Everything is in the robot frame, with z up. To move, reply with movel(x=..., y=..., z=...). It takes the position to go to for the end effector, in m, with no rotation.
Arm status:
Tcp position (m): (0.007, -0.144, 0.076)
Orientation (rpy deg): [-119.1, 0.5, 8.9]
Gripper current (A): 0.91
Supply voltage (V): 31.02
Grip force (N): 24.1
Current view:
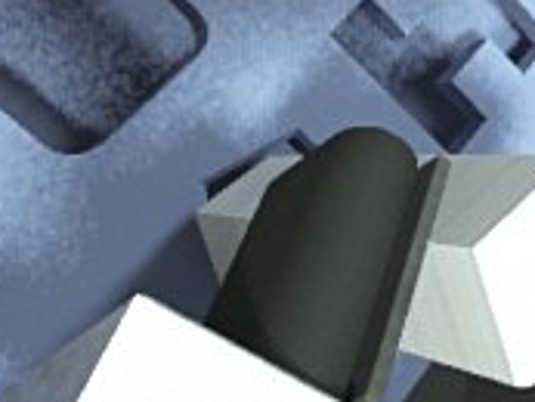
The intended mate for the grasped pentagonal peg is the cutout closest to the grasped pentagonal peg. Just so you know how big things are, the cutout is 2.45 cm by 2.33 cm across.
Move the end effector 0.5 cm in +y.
movel(x=0.007, y=-0.139, z=0.076)
